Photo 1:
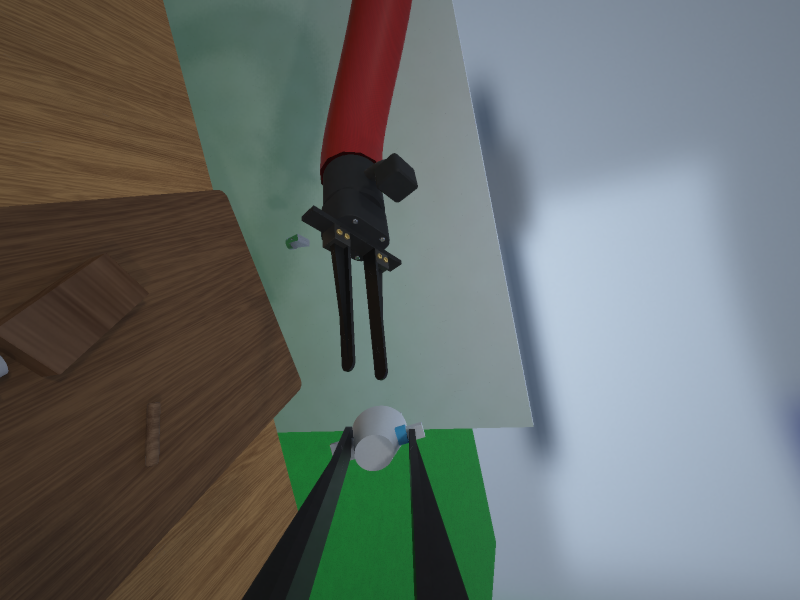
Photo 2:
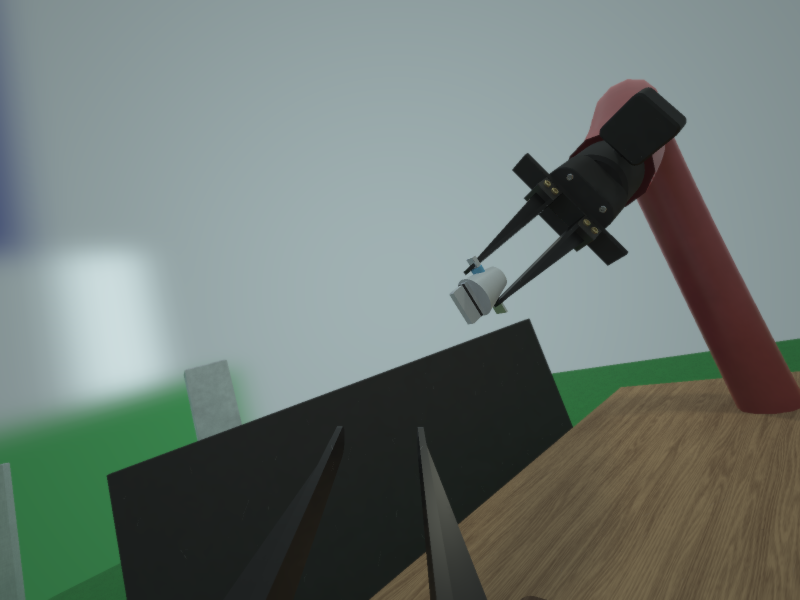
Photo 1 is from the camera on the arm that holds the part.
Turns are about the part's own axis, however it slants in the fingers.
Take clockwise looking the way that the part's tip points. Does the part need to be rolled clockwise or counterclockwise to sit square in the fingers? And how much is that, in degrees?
clockwise, 16°
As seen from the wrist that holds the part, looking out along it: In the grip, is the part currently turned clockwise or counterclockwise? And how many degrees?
counterclockwise, 16°
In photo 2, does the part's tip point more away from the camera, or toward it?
toward
